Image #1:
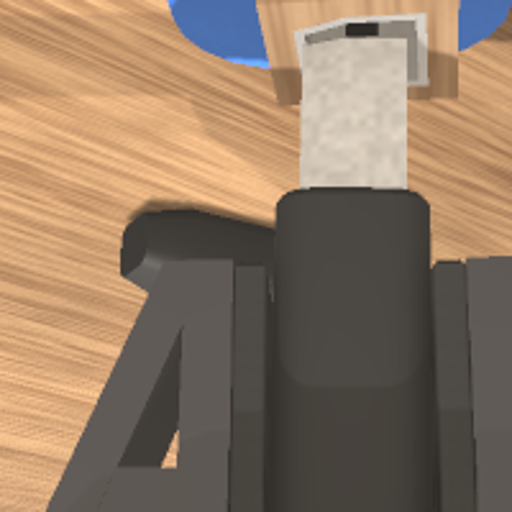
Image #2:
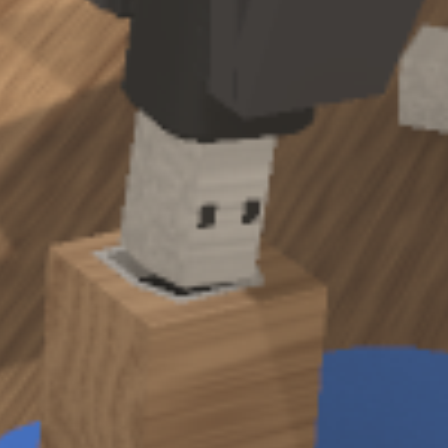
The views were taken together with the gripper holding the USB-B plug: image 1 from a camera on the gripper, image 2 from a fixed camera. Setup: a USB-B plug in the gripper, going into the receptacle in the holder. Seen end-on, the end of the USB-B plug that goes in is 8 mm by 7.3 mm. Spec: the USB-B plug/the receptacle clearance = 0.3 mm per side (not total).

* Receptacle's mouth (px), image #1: [362, 53]
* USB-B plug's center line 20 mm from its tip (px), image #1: [351, 325]
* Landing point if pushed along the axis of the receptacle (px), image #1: [354, 54]
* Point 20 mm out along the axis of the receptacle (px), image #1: [367, 311]
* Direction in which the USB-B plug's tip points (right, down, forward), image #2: [-0.07, 0.91, 0.41]
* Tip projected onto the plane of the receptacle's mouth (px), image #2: [192, 269]
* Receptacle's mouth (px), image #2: [186, 266]
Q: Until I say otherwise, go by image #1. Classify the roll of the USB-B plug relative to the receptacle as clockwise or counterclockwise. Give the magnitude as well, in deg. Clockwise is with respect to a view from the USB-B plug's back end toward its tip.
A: 3° clockwise
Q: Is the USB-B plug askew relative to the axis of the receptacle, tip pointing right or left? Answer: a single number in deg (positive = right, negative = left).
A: 1
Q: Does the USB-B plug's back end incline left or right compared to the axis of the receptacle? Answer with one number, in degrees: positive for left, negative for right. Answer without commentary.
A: 1
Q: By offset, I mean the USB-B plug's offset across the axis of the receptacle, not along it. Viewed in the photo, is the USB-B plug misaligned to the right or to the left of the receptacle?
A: Left
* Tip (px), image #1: [354, 60]
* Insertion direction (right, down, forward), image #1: [0.01, -0.91, 0.41]
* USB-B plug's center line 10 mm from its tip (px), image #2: [212, 136]
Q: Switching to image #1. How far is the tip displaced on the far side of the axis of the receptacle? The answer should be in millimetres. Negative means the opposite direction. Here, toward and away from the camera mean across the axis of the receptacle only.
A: 0
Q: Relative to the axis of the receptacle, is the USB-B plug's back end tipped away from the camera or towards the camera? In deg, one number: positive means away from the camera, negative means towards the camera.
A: 4
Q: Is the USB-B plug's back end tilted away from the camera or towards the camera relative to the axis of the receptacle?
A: Away
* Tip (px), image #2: [192, 263]
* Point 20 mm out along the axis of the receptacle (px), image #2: [203, 7]
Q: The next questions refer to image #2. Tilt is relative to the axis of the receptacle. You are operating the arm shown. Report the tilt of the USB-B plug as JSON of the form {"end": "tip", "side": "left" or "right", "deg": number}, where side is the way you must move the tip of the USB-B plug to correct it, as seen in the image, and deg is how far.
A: {"end": "tip", "side": "right", "deg": 4}
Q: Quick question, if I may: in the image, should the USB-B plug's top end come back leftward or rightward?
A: It should come back 4° leftward.
